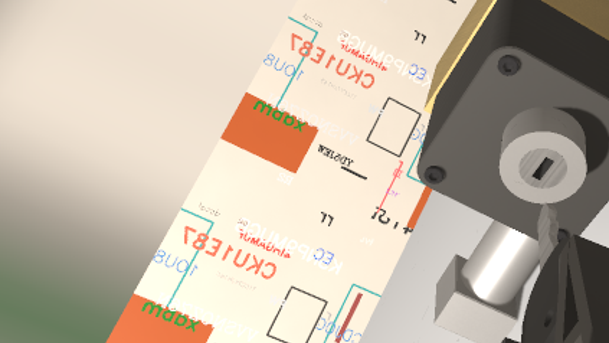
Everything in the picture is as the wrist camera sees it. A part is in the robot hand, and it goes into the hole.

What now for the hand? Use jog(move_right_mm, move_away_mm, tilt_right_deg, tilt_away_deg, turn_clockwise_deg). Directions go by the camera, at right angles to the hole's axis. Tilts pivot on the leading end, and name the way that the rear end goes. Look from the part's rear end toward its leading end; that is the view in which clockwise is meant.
jog(-1.4, 2.5, -3, 9, 6)
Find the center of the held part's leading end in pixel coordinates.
(547, 207)
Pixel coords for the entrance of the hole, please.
(542, 168)
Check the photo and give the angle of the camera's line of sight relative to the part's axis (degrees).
29°
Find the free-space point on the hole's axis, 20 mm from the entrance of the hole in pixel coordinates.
(541, 215)
